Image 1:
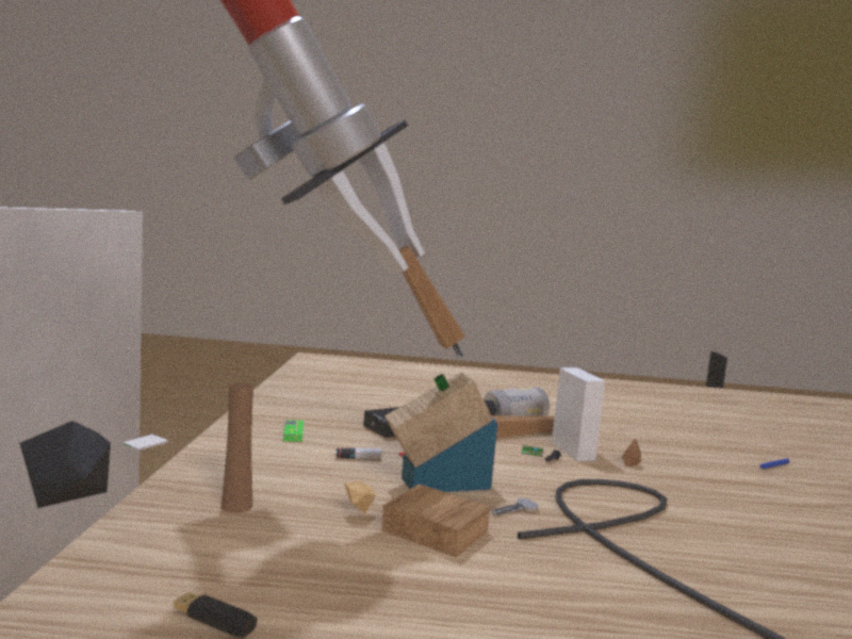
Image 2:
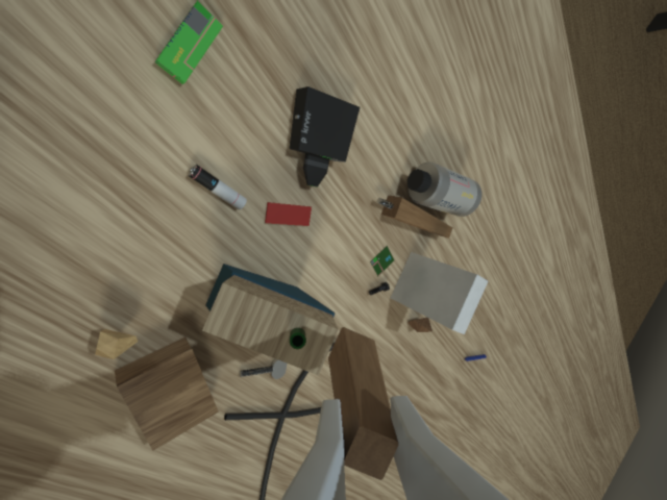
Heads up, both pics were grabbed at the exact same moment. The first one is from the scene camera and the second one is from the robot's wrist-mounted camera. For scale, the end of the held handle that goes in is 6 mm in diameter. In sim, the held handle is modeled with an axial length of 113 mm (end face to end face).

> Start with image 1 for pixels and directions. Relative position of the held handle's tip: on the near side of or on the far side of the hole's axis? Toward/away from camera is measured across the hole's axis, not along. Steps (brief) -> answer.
Image 1: tip at (461, 356), hole at (438, 377)
Image 2: tip at (349, 340), hole at (297, 340)
Let g be the gap along the axis, d the offset away from image 1's camera, and s the offset to the right in image 1
s ≈ 26.2 mm
In image 1 it looks 8.2 mm out along the axis: 0.93 g + 0.37 d - 0.01 s = 8.2
In image 2 it looks 0.9 mm out along the axis: 0.29 g - 0.78 d + 0.56 s = 0.9
Solving: g = 1.8 mm, d = 18.3 mm
So: Far side
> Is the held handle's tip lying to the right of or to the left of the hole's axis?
Right
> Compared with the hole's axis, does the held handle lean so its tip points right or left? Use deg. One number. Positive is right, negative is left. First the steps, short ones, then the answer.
Tip at (461, 356)
50 mm back along its center line: (435, 311)
If it were straight, that would be at (438, 308)
The difference has a component of 4.0 px left
At about 1.13 px/mm, that's 4.0 / 1.13 = 3.5 mm
Its back end leans asin(3.5 / 50) = 4° that way, so its tip points right
So: 4
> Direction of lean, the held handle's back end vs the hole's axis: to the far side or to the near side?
Near side
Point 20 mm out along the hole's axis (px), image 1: (429, 358)
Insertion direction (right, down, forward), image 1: [0.42, 0.86, 0.30]
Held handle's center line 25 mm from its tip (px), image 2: (352, 354)
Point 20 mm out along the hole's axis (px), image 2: (297, 351)
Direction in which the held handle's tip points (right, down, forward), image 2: [-0.01, -0.05, 1.00]
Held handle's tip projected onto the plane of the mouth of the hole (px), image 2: (349, 339)
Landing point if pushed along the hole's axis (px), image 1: (461, 357)
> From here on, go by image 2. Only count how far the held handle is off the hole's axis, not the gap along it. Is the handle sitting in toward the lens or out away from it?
out
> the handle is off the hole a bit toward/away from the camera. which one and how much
away, 7.9 mm
